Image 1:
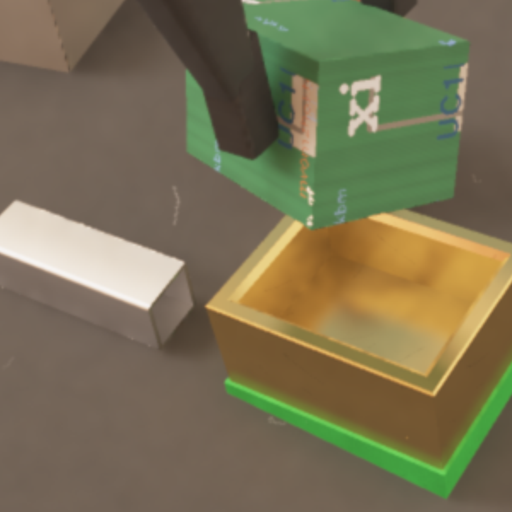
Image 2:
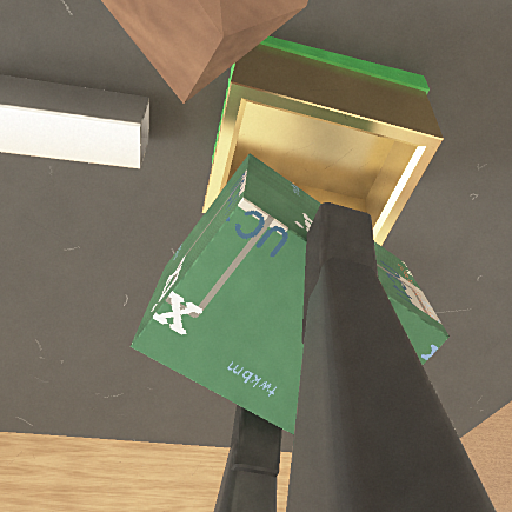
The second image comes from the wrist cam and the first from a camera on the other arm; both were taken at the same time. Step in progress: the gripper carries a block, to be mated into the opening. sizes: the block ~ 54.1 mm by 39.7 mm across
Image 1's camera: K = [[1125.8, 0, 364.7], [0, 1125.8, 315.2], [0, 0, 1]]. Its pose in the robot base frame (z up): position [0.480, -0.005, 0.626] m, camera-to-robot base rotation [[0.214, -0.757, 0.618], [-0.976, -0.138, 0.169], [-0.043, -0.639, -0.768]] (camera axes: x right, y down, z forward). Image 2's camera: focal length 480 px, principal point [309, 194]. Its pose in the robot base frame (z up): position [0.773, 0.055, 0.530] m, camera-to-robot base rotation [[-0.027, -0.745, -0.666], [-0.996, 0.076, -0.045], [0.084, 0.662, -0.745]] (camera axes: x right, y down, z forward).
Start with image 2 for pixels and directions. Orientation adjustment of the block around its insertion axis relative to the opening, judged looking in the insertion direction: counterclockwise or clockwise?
counterclockwise
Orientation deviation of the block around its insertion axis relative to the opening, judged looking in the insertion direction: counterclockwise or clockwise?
clockwise
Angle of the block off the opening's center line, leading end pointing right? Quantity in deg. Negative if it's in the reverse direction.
-4
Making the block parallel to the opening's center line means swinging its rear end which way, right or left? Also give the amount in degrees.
Left, 4°
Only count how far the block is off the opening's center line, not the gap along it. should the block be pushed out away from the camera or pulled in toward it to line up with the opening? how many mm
pulled in toward the camera, 2.2 mm
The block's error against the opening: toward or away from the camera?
Away
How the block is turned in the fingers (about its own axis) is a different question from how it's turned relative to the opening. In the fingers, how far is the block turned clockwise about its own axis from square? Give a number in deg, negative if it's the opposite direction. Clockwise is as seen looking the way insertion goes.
20
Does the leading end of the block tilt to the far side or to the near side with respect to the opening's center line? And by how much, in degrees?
Far side, 22°
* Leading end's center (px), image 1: [316, 175]
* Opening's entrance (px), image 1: [368, 277]
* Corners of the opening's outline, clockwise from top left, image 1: [321, 198], [502, 256], [423, 369], [236, 297]
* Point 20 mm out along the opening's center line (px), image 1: [359, 221]
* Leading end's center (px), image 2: [287, 263]
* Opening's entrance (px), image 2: [315, 178]
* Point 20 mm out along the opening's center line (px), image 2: [315, 219]
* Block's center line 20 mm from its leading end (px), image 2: [290, 301]
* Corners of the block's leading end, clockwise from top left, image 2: [249, 152], [404, 261], [319, 358], [165, 265]
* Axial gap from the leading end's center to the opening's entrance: 36.0 mm
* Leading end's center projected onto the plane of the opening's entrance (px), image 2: [291, 183]
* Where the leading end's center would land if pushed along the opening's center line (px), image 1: [336, 279]
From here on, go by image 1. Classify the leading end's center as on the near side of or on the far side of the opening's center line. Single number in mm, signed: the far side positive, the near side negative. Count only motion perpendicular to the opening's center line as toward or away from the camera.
1.2
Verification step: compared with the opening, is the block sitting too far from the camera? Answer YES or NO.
YES
